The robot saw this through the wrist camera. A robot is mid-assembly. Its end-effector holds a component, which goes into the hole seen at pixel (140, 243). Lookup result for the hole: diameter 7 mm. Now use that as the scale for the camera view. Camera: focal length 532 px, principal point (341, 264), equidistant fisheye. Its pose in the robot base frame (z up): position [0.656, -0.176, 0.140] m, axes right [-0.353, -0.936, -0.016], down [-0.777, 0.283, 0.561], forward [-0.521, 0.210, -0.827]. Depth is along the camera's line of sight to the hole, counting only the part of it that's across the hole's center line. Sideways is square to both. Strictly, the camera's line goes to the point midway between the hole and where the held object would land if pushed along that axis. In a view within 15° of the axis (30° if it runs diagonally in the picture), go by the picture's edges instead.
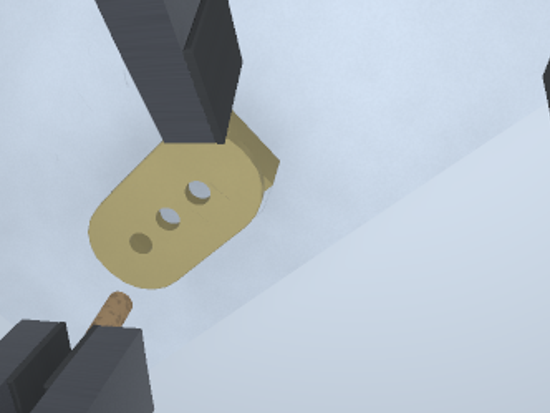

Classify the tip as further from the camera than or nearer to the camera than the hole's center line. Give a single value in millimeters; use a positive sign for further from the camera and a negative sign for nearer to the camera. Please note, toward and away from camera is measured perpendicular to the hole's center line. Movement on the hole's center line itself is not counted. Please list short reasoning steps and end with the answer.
Tip at (120, 302), hole at (140, 243)
Gap along the axis ≈ 20.1 mm
Pushed straight in, it lands at (144, 259)
Its miss has a component of 11.6 px further from the camera
Scale that way ≈ 2.74 px/mm
Offset = 11.6 / 2.74 = 4.2 mm
So: 4.2

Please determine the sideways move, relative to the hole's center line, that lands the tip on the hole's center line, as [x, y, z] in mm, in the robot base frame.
[4.9, -1.9, 0.0]

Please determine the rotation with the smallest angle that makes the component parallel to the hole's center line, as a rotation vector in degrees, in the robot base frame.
[-3, -5, 0]

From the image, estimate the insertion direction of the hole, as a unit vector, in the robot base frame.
[0.00, 0.00, -1.00]

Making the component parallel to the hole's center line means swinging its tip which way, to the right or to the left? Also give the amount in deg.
2° left

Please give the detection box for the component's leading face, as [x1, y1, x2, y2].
[108, 291, 132, 313]

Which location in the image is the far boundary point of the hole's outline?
(136, 251)

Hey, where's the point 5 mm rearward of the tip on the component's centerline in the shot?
(113, 313)

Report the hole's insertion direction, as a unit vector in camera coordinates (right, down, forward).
[0.02, -0.56, 0.83]

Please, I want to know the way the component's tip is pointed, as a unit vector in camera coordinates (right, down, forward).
[0.00, -0.48, 0.87]

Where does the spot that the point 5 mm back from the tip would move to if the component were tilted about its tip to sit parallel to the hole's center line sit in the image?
(114, 314)
